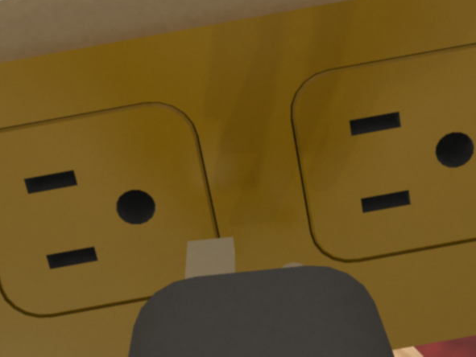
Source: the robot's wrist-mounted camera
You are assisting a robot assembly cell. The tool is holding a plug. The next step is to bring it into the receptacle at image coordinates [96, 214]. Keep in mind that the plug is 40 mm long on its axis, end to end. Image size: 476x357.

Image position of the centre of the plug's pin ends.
(251, 280)
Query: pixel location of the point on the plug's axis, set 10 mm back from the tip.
(255, 321)
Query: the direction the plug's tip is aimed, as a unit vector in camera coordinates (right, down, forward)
[-0.05, -0.23, 0.97]
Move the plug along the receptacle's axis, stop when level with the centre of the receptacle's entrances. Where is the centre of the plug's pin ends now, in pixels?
(249, 249)
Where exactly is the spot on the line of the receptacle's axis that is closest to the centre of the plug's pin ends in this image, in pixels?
(87, 243)
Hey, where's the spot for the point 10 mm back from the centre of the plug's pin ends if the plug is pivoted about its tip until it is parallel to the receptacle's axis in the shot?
(255, 325)
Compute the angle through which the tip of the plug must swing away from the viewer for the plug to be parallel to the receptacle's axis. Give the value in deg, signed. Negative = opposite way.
-3.5
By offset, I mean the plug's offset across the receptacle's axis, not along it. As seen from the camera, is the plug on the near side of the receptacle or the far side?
far
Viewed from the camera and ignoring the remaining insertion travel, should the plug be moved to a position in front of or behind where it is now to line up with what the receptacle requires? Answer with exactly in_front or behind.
in_front
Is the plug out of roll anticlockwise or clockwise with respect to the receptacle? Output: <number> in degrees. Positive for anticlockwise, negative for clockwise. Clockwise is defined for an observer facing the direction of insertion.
-5.4
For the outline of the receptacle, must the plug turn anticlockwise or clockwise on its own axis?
anticlockwise
